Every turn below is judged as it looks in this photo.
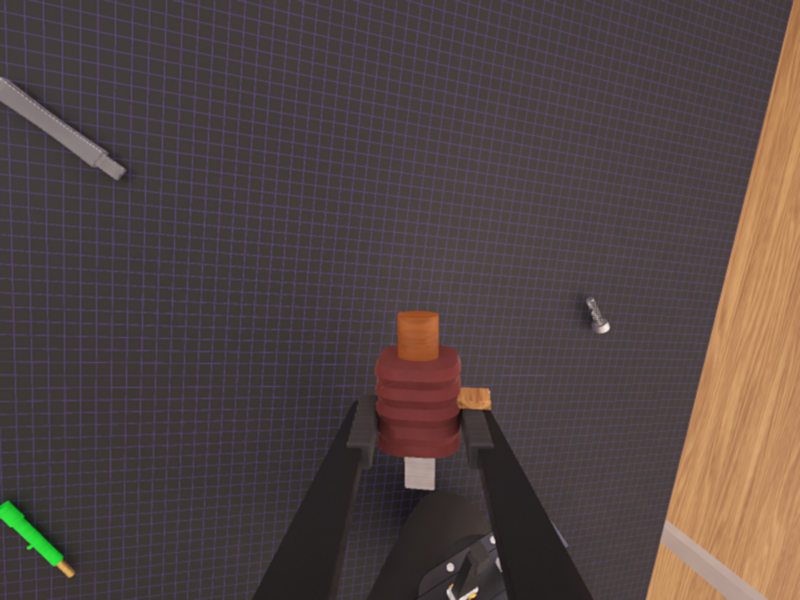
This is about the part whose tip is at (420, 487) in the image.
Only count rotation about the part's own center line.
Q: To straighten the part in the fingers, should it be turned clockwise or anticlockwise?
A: Anticlockwise
